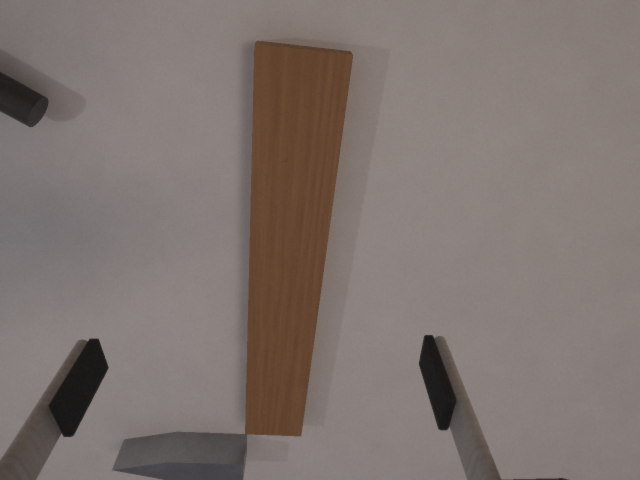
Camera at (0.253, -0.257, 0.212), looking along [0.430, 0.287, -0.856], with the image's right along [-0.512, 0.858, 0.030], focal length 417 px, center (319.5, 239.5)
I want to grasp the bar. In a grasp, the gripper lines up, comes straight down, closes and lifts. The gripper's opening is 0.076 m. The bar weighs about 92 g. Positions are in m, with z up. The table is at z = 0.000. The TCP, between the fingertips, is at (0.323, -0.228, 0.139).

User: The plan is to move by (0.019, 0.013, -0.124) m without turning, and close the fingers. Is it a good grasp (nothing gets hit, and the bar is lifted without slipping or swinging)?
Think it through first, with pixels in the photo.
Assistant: Open fingertips: (217, 207) and (362, 207)
Their height above the table: 0.015 m
Way in: clear.
Between the pads: nothing. They close 0.003 m short of it.
Answer: No
